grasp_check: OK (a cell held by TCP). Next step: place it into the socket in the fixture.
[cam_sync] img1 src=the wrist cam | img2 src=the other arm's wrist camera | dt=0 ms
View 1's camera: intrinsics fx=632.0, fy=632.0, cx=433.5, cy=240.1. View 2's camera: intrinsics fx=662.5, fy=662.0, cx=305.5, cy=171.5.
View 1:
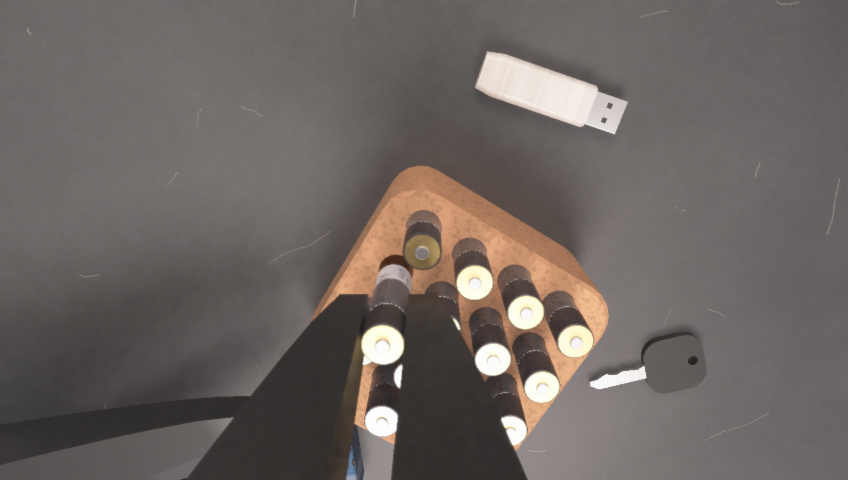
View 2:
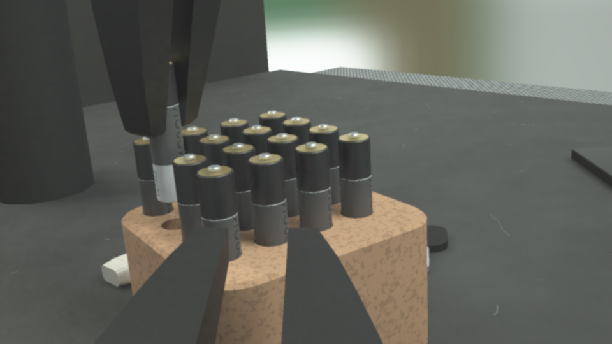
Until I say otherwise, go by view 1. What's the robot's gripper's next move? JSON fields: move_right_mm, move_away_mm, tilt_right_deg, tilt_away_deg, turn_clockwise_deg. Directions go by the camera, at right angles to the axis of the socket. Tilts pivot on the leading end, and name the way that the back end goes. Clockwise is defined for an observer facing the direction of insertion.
{"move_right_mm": 0.0, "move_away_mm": 0.1, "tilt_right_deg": 0, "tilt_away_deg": 0, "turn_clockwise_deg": 0}
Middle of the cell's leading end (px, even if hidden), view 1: [394, 280]
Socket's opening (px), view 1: [396, 271]
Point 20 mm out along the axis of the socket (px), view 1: [392, 294]
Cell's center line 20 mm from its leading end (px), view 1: [389, 306]
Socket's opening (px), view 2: [177, 223]
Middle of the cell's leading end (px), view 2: [173, 197]
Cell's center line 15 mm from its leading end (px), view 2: [168, 154]
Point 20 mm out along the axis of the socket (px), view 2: [170, 166]
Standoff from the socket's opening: 9.2 mm
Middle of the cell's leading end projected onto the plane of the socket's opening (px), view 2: [177, 223]
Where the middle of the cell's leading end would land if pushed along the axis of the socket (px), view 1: [396, 270]
